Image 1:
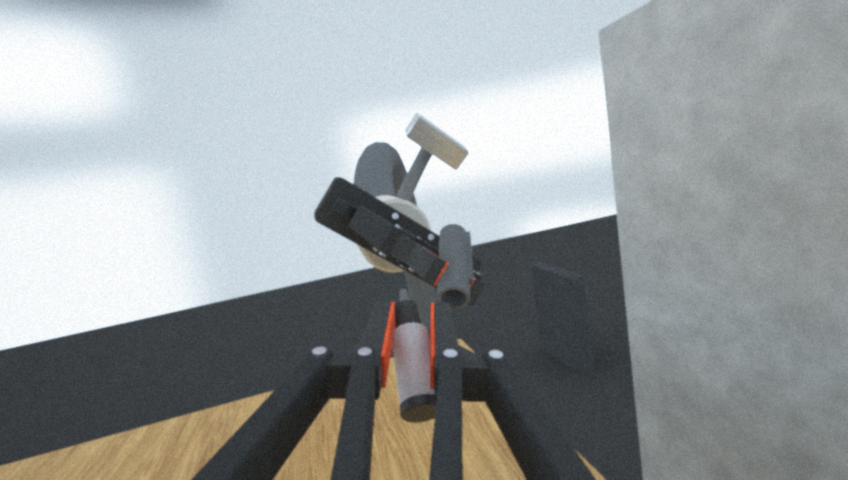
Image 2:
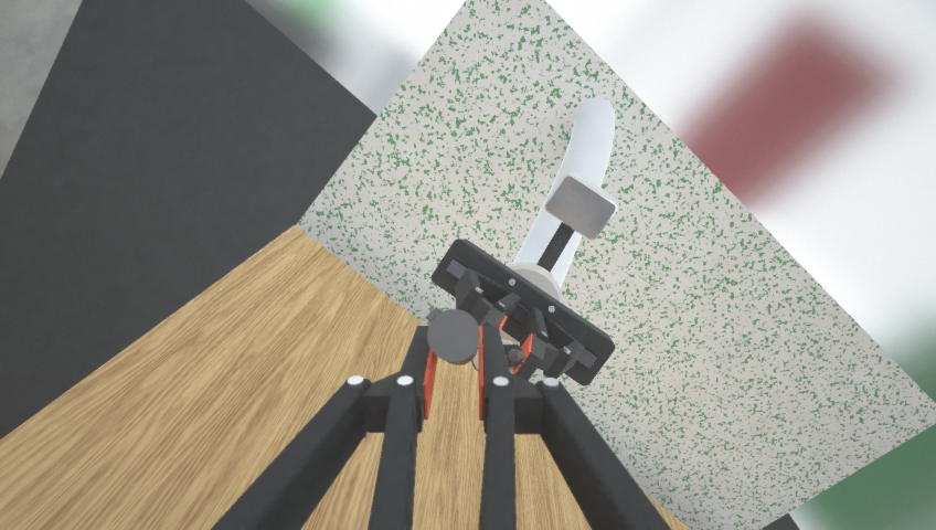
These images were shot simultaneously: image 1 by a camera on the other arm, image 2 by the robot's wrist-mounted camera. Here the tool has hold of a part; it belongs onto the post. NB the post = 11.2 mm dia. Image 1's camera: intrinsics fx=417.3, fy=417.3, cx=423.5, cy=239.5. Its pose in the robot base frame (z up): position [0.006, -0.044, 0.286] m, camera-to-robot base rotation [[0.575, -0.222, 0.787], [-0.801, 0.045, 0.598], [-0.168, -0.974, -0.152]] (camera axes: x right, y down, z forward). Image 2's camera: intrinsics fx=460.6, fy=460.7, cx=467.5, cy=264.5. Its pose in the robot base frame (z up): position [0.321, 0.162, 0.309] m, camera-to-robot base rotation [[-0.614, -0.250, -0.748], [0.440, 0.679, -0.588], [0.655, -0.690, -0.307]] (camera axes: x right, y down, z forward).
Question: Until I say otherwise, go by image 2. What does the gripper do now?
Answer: Tilt the part's tail end 2.5° toward the bottom of the picture and 14.3° to the far side, pivoting on its leading end. Shift the part 7.9 mm toward the bottom of the picture and 27.3 mm to the far side. Then guide it straight on.
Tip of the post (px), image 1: (403, 291)
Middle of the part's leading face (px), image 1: (453, 298)
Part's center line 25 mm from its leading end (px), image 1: (453, 266)
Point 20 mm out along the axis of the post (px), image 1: (398, 259)
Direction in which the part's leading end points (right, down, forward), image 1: [-0.05, 0.60, -0.80]
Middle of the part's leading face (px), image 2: (458, 345)
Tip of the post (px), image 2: (520, 354)
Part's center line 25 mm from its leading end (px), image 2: (456, 341)
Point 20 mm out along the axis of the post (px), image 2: (538, 352)
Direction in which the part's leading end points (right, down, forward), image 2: [0.01, 0.23, 0.97]
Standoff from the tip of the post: 2.1 mm
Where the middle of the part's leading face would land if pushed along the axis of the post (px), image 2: (457, 346)
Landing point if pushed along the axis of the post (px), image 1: (454, 302)
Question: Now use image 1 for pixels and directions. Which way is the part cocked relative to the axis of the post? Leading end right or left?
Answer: Left
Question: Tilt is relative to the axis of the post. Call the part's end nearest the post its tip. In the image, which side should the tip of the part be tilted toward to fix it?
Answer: Right
